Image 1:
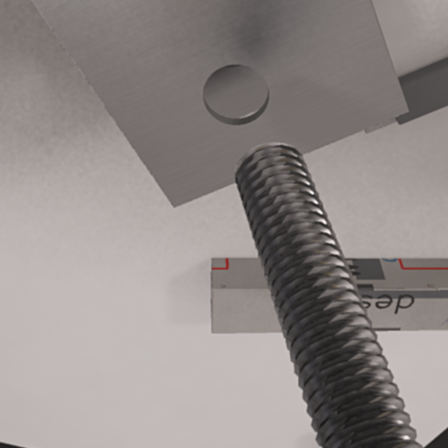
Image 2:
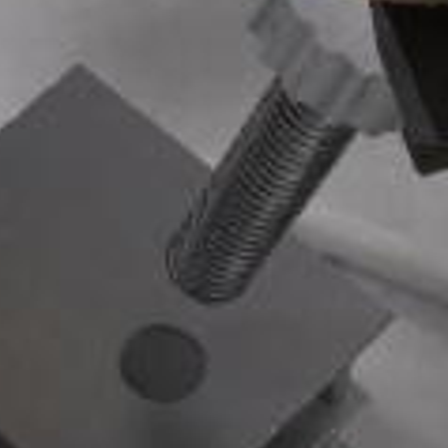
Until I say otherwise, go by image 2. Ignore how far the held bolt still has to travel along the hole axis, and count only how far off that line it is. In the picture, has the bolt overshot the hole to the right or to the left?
It has overshot to the right.
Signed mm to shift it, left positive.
5 mm
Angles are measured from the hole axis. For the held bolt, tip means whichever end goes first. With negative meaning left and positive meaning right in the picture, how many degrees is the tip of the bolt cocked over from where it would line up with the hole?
-12°
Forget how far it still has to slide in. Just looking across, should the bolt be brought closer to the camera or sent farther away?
closer
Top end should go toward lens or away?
away
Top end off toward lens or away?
toward
